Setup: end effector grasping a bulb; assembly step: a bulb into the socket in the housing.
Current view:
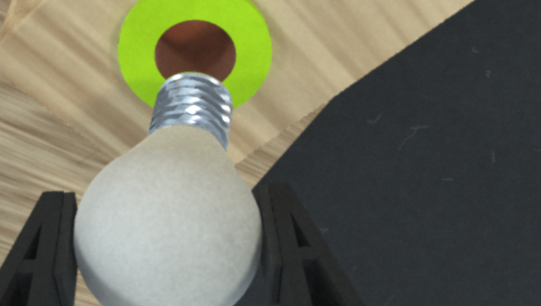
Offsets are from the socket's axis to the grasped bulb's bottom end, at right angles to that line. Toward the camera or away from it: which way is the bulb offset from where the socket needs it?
Away
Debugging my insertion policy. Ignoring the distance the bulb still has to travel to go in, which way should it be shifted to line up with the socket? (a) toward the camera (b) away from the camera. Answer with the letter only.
a
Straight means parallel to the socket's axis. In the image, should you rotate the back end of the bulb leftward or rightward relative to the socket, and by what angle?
Rightward, 9°
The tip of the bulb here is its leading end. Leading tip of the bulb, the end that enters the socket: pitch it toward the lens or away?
Away
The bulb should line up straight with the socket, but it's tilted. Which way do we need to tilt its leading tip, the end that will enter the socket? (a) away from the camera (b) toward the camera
a
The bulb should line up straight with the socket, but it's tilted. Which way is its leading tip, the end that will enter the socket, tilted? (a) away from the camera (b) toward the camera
b
